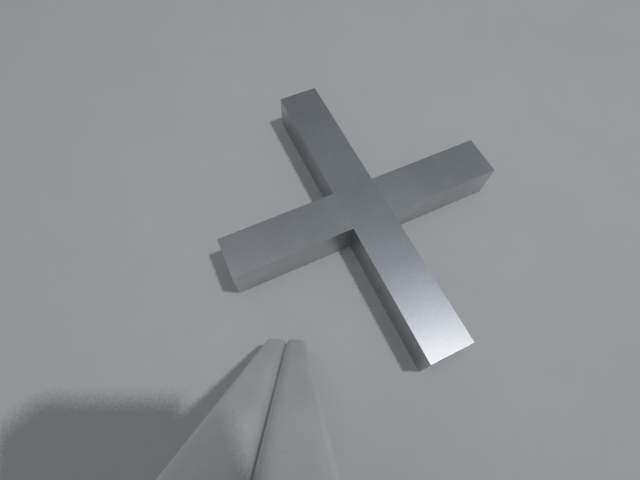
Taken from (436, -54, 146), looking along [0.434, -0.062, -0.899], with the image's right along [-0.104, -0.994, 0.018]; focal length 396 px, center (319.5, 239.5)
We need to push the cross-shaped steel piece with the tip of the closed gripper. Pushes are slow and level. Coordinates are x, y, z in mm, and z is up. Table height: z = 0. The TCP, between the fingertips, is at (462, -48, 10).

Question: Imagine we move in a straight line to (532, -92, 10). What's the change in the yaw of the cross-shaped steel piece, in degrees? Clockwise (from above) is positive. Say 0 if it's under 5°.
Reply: 0

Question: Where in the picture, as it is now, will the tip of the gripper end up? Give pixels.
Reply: (379, 170)

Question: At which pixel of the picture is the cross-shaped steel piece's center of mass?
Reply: (360, 213)

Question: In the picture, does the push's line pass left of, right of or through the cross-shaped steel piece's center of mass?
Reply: Through it
